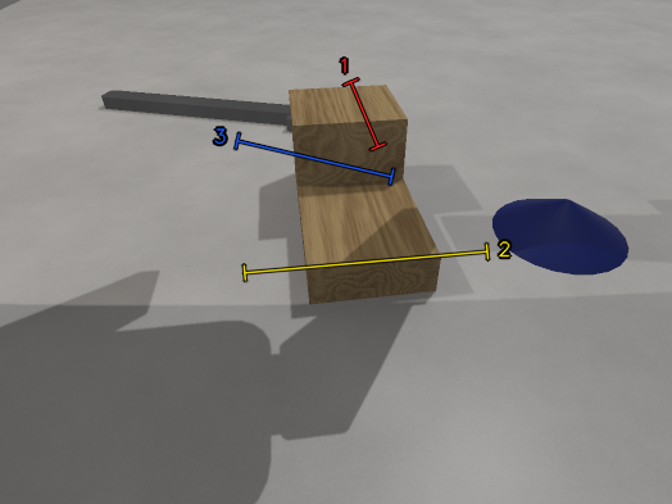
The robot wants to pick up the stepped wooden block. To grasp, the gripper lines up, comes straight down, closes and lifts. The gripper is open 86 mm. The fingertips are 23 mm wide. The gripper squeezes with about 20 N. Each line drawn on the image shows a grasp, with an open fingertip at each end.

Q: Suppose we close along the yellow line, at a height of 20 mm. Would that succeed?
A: No.
